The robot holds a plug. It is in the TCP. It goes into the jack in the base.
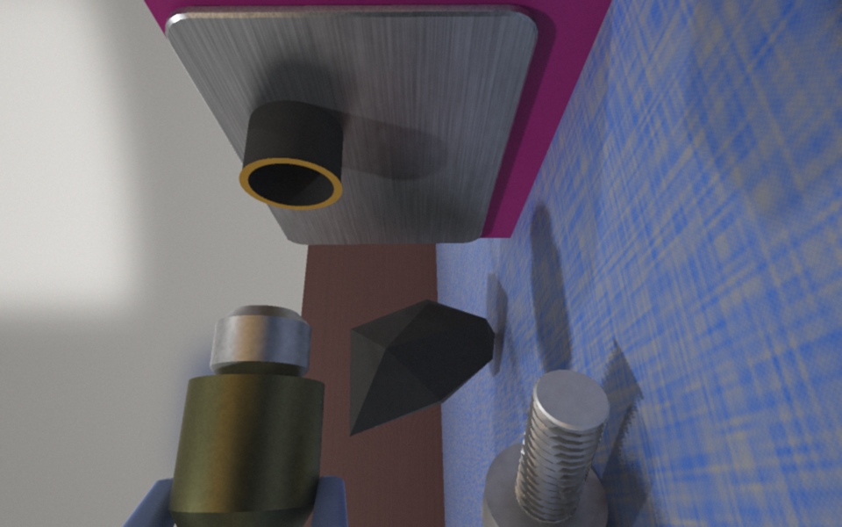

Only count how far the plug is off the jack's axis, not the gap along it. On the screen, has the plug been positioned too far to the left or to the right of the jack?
It has been positioned too far to the left.
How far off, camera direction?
0.9 mm too far from the camera.
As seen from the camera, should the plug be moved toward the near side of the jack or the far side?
near
